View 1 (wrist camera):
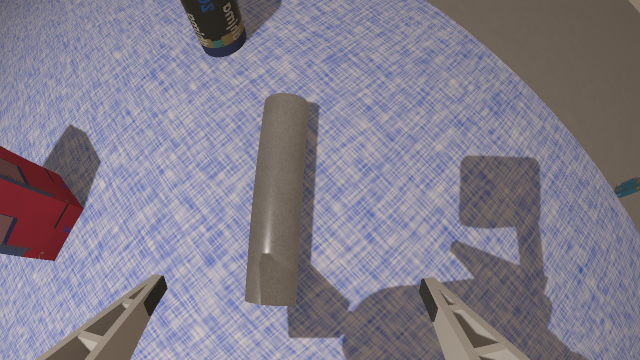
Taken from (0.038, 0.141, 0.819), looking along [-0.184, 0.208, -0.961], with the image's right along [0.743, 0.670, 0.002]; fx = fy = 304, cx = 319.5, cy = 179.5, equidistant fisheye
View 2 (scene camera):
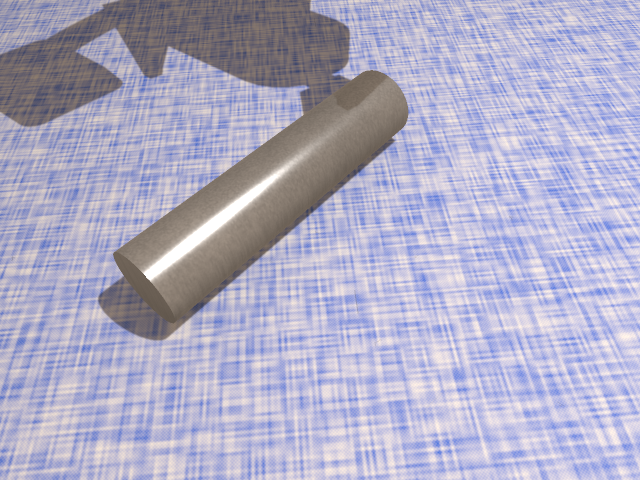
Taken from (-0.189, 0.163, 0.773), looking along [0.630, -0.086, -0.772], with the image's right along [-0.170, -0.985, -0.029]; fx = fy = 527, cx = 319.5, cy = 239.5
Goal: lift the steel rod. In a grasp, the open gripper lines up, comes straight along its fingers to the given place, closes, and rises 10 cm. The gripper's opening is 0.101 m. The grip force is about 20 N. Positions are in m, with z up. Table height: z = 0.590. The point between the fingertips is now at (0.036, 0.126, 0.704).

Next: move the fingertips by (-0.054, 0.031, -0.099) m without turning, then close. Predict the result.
It's held firmly, and lifts cleanly.
